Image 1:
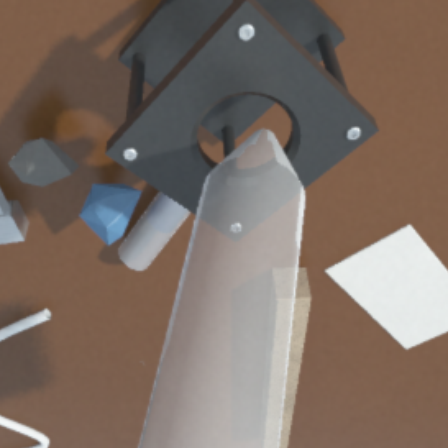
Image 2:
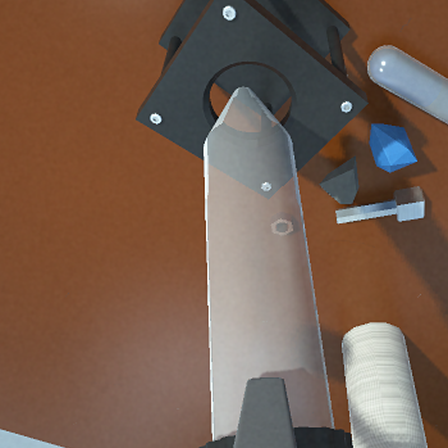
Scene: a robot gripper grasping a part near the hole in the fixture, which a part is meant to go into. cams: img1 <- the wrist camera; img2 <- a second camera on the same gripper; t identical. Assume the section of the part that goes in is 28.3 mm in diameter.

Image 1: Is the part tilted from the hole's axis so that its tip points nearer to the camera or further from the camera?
Nearer
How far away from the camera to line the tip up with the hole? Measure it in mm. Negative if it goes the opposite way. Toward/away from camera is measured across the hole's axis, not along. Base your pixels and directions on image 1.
+1
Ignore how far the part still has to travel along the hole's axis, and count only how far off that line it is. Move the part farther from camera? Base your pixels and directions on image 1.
Yes
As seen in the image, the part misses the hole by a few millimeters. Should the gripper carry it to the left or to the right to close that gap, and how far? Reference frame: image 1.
To the left, 6 mm
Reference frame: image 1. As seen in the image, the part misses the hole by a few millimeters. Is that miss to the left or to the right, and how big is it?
To the right, 6 mm
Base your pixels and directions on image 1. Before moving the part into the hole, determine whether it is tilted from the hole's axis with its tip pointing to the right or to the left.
Right
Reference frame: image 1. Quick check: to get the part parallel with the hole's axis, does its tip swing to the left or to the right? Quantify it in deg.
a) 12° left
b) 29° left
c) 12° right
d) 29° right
a
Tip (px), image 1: (263, 138)
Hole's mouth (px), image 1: (245, 142)
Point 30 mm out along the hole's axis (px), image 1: (252, 207)
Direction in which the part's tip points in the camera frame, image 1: [0.17, -0.80, 0.57]
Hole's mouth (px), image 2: (250, 107)
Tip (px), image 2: (243, 95)
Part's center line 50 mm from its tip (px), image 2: (254, 212)
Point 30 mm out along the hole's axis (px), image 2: (248, 160)
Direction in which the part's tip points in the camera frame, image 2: [-0.10, -0.87, 0.49]
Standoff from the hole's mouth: 1 mm
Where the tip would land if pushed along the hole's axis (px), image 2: (243, 93)
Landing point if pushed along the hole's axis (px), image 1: (263, 137)
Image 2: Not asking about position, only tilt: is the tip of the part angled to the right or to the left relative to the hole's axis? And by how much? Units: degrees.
Left, 6°
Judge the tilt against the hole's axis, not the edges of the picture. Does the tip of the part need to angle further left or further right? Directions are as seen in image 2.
Further right
